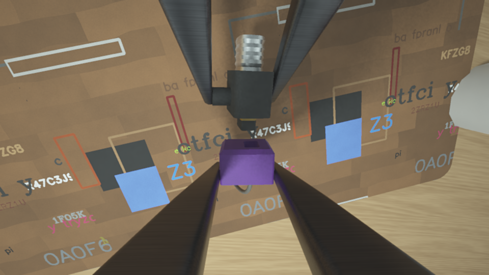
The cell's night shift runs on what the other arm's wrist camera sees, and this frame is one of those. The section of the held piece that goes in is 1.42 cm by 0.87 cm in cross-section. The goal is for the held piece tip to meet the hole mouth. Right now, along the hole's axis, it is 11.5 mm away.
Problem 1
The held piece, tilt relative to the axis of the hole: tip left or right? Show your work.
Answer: Tip at [245, 127]
30 mm back along its center line: [248, 75]
If it were straight, that would be at [245, 75]
The difference has a component of 2.5 px right
At about 1.77 px/mm, that's 2.5 / 1.77 = 1.4 mm
Its tail end leans asin(1.4 / 30) = 3° that way, so its tip points left
Final answer: Left

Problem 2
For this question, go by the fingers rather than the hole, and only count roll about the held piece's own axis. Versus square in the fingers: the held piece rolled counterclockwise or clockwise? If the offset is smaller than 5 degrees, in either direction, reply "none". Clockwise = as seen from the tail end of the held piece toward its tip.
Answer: none

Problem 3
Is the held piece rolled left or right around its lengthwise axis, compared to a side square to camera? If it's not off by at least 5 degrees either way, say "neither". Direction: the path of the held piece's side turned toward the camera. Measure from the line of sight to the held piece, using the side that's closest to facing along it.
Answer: Right
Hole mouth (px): [251, 144]
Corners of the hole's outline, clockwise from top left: [243, 141], [257, 141], [259, 147], [244, 147]
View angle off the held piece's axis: 75 degrees
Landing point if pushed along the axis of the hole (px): [245, 145]
